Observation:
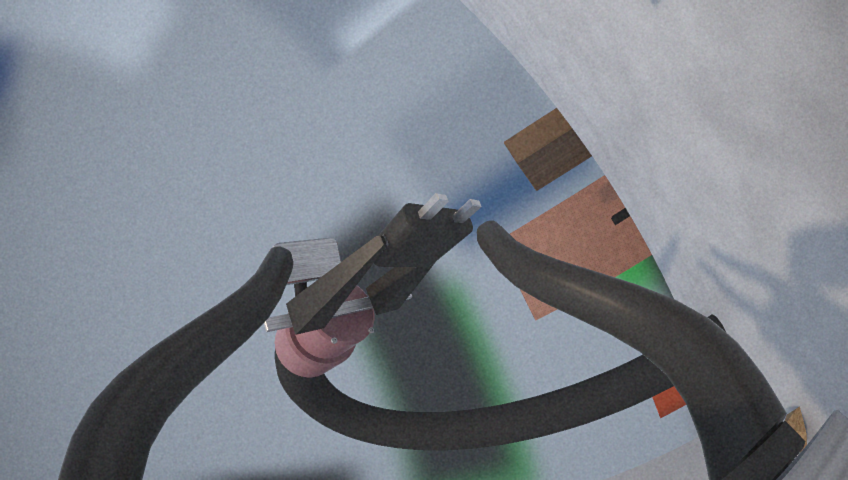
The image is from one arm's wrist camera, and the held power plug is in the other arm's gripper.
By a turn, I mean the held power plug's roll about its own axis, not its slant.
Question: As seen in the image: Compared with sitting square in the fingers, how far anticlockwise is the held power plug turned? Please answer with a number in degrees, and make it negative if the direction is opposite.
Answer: -9
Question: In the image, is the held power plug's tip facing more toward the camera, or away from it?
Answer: toward
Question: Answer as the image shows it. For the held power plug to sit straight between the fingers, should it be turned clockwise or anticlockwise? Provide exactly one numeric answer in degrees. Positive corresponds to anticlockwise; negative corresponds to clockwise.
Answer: 9
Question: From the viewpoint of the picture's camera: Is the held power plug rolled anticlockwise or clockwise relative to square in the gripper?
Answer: clockwise
